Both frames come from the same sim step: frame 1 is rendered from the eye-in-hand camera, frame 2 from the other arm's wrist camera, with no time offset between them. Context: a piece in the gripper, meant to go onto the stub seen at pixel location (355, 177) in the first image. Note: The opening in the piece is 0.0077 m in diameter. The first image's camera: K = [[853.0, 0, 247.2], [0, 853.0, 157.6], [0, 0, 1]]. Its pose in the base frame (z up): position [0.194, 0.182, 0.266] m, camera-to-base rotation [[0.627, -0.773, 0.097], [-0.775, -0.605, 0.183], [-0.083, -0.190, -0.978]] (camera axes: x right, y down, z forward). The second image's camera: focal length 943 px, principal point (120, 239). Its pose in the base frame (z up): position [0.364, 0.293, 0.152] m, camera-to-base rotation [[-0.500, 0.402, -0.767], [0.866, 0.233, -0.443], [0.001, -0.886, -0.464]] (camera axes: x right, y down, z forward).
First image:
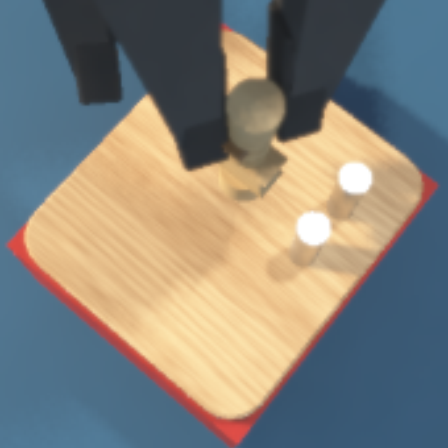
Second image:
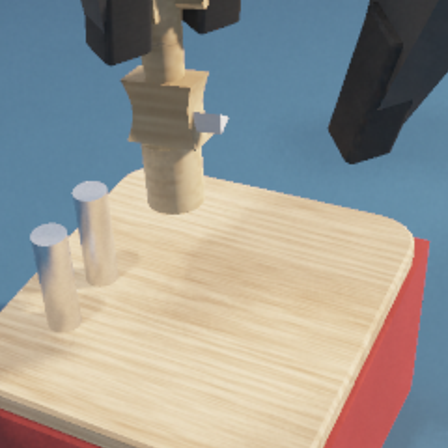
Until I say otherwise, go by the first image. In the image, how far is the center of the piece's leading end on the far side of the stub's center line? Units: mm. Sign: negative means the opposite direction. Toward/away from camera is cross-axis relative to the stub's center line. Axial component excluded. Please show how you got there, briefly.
The first image: leading end at (243, 177), stub at (355, 177)
The second image: leading end at (176, 201), stub at (48, 234)
Let g be the gap along the axis, d the offset away from the first image's camera, and s the offset to the right in the first image
s ≈ -25.0 mm
In the first image it looks -11.7 mm out along the axis: 0.36 g + 0.92 d + 0.16 s = -11.7
In the second image it looks 1.9 mm out along the axis: 0.8 g - 0.57 d + 0.19 s = 1.9
Solving: g = 1.8 mm, d = -9.1 mm
Answer: -9.1

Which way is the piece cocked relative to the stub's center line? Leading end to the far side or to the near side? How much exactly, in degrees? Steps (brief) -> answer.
If it were straight, the piece would be seen about 19° from end-on
It's seen about 12° from end-on
Its back end leans 19 - 12 = 7° to the near side, so its leading end points to the far side
Answer: 7° to the far side

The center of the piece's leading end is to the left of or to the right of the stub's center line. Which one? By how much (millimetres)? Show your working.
Leading end at (243, 177), stub at (355, 177)
Gap along the axis ≈ 1.8 mm
Pushed straight on, it lands at (243, 179)
Its miss has a component of 105.9 px left
Scale that way ≈ 4.24 px/mm
Offset = 105.9 / 4.24 = 25.0 mm
Answer: 25.0 mm left
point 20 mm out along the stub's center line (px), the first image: (370, 147)
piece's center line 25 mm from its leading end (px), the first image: (247, 152)
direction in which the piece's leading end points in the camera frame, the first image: [-0.04, 0.23, 0.97]
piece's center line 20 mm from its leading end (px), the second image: (167, 109)
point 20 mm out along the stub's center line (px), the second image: (32, 150)
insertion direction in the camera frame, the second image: [0.10, 0.78, 0.61]
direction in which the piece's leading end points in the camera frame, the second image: [0.11, 0.85, 0.51]
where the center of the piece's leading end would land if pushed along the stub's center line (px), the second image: (177, 208)

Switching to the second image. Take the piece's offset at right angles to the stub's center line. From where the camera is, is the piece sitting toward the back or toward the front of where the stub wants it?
back
